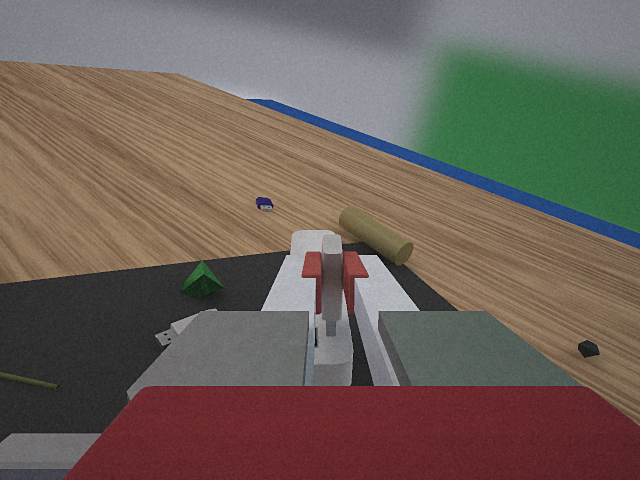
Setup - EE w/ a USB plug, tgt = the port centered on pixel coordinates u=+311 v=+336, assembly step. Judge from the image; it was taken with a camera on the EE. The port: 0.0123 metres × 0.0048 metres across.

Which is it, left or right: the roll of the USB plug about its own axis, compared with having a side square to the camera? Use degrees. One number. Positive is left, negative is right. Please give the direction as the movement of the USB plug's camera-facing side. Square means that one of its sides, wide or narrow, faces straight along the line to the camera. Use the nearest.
-2
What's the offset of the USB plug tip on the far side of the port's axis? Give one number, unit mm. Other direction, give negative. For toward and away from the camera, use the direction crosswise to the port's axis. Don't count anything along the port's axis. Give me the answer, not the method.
5.9
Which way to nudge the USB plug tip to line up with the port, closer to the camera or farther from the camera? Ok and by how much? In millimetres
Closer, 5.9 mm
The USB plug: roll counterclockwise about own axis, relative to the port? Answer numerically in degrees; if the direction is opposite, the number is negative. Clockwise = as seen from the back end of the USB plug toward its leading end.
-2
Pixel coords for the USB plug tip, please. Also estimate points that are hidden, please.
(330, 327)
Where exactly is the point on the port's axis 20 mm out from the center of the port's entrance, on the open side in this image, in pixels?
(310, 302)
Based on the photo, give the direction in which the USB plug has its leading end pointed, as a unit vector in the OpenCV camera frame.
[0.00, 0.87, 0.49]
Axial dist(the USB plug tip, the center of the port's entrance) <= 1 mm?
Yes
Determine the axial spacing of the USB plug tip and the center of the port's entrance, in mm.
0.1 mm
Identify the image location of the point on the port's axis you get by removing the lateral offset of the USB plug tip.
(311, 336)
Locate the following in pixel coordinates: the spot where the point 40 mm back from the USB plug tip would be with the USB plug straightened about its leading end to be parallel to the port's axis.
(332, 256)
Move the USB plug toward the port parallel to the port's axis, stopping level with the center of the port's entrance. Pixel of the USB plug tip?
(330, 328)
